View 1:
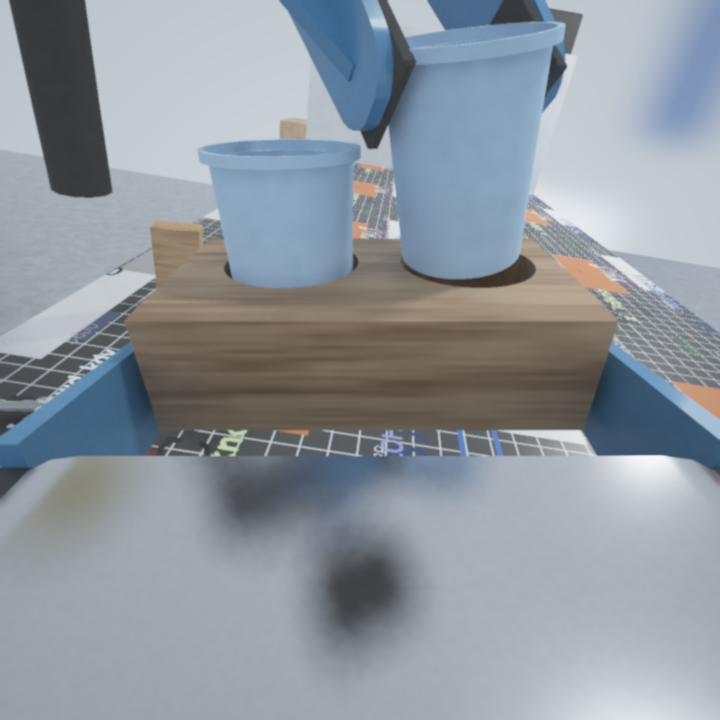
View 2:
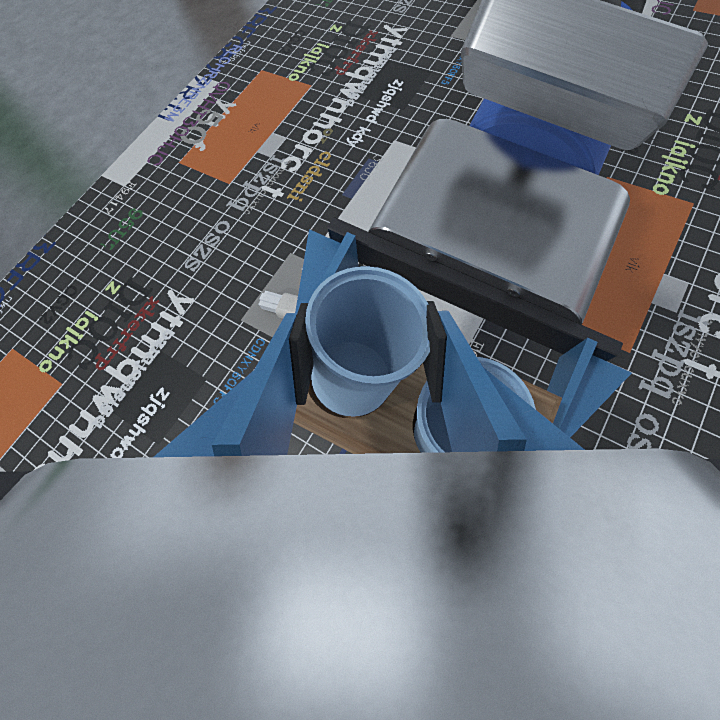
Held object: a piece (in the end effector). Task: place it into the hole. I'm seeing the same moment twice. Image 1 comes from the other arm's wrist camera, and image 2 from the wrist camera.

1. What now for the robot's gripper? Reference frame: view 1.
Swing the piece's back end 4.3 degrees to the right and 9.2 degrees away from the viewer, pivoting on its leading end. Move the piece 1.9 mm to the right. Then guide it straight in.
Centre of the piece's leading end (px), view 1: [459, 249]
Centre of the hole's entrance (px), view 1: [466, 262]
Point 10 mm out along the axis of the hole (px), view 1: [471, 217]
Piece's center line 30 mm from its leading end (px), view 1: [463, 100]
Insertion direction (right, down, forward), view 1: [0.00, 0.86, 0.52]
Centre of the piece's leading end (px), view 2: [351, 377]
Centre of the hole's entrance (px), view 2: [349, 373]
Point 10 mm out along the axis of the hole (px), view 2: [348, 364]
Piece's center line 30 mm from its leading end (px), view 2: [365, 338]
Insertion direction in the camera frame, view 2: [0.00, 0.32, 0.95]
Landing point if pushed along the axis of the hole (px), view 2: [352, 379]
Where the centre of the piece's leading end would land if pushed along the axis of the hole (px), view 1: [458, 260]
